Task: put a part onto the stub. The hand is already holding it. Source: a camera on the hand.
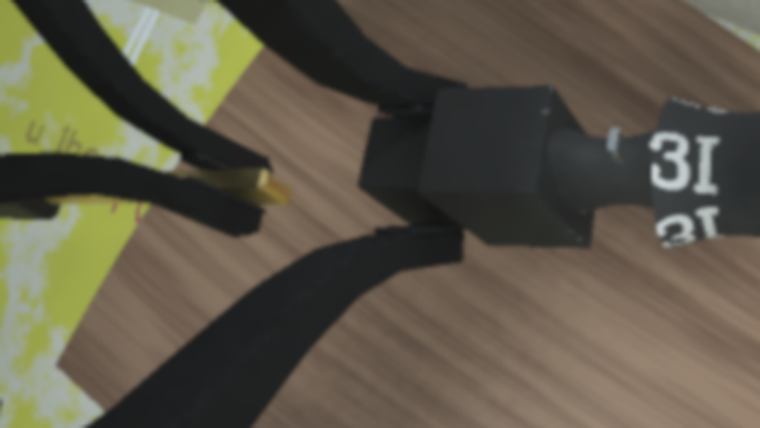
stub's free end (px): (279, 187)
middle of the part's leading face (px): (389, 172)
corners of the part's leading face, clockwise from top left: (370, 115), (420, 158), (407, 225), (355, 187)
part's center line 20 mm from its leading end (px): (528, 172)
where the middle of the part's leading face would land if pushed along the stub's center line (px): (248, 173)
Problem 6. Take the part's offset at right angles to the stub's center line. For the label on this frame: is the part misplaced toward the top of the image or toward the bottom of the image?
Top
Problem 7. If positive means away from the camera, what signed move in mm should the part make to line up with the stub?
+7 mm
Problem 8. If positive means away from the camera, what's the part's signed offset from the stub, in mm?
-7 mm
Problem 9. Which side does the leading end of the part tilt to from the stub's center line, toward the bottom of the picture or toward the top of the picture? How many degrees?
0°
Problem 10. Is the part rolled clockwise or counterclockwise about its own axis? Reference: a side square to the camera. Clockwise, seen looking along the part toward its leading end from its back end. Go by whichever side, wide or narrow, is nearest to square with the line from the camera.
clockwise
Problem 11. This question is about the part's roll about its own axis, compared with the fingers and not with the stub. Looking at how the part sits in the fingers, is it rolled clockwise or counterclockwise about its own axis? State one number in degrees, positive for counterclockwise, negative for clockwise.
-20
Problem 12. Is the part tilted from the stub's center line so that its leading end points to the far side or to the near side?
near side
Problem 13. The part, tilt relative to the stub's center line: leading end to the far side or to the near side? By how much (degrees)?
3° to the near side
